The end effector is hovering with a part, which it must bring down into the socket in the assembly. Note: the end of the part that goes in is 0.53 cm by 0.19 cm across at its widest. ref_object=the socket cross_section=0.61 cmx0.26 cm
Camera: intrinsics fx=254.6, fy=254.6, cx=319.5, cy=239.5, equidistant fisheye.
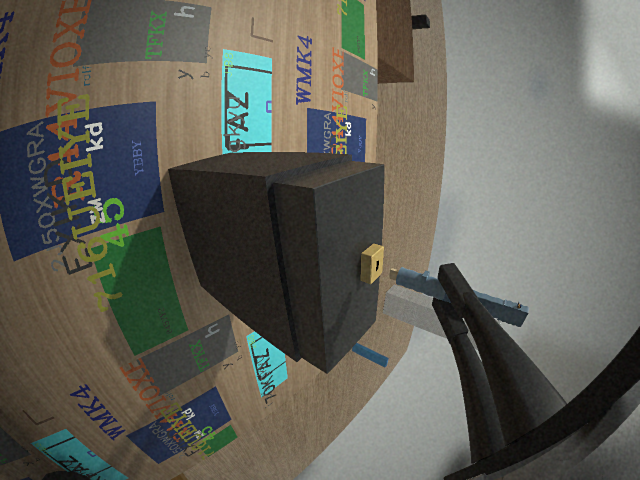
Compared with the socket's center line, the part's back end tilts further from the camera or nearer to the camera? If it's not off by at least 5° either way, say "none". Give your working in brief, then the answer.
If it were straight, the part would be seen about 71° from end-on
It's seen about 71° from end-on
Its back end leans 71 - 71 = 0°
Final answer: none

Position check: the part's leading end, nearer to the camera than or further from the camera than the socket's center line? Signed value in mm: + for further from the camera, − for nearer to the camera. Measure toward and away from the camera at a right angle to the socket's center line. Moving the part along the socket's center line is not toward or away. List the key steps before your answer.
Leading end at (390, 272), socket at (377, 265)
Gap along the axis ≈ 9.2 mm
Pushed straight in, it lands at (372, 266)
Its miss has a component of 3.9 px nearer to the camera
Scale that way ≈ 0.81 px/mm
Offset = 3.9 / 0.81 = 4.8 mm
Final answer: -4.8

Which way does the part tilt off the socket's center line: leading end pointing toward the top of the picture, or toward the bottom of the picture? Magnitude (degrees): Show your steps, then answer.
Leading end at (390, 272)
50 mm back along its center line: (497, 308)
If it were straight, that would be at (497, 308)
The difference has a component of 0.0 px toward the bottom of the picture
At about 2.54 px/mm, that's 0.0 / 2.54 = 0.0 mm
Its back end leans asin(0.0 / 50) = 0° that way
Final answer: 0°

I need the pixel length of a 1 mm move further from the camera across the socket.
0.8

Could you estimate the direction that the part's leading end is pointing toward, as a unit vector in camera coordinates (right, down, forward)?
[-0.77, -0.25, 0.59]

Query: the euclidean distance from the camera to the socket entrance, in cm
12.4 cm
